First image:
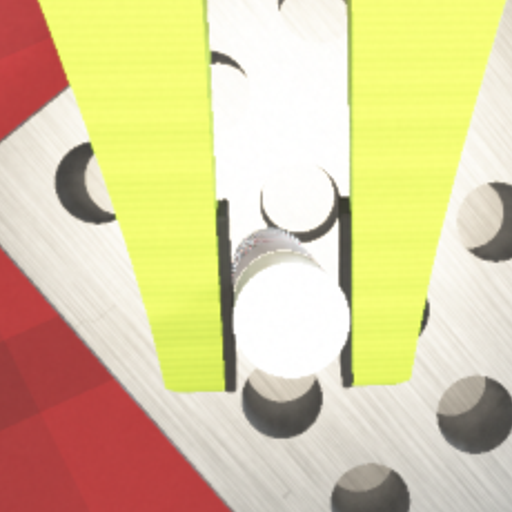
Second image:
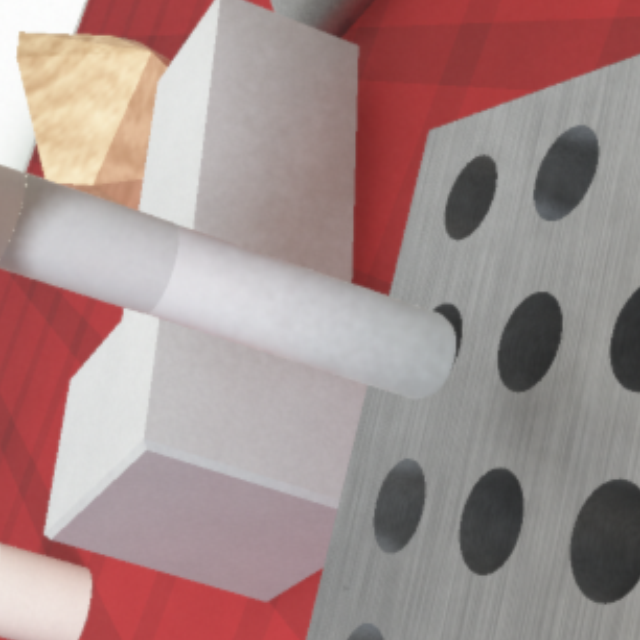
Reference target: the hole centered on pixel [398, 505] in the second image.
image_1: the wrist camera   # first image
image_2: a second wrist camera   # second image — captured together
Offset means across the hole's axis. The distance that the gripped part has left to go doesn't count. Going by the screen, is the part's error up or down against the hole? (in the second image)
The error is up on the screen.
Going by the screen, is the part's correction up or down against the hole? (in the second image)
The correction is down on the screen.
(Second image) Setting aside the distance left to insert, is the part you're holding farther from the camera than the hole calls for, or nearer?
Nearer
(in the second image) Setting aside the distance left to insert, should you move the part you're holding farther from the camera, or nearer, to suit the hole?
Farther
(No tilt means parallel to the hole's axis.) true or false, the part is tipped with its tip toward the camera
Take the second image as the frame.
false
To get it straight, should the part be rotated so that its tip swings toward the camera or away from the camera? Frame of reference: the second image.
Toward the camera
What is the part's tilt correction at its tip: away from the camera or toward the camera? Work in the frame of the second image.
The tip needs 2° toward the camera.
